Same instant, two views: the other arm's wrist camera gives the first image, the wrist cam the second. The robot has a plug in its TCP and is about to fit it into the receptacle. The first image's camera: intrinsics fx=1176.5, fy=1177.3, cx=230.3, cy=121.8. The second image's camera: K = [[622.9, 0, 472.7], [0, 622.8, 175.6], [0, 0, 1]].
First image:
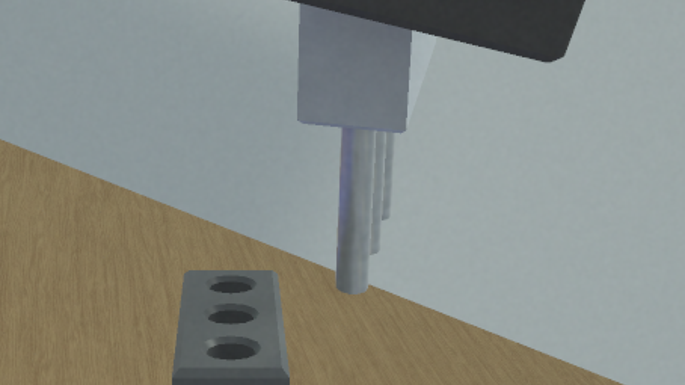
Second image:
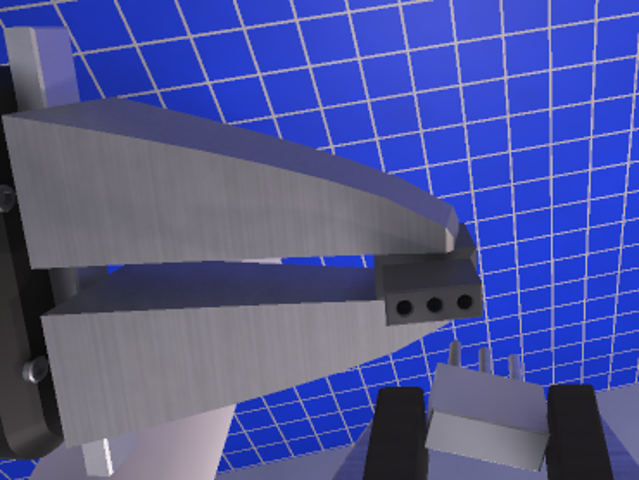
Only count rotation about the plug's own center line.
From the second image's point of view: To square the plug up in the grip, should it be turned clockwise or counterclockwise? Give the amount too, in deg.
counterclockwise, 15 deg
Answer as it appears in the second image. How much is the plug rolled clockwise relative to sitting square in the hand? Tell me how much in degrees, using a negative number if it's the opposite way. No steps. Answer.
15
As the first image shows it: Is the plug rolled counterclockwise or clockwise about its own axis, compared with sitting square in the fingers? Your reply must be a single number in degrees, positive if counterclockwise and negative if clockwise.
-15
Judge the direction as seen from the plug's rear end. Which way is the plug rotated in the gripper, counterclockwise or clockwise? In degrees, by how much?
clockwise, 15 deg
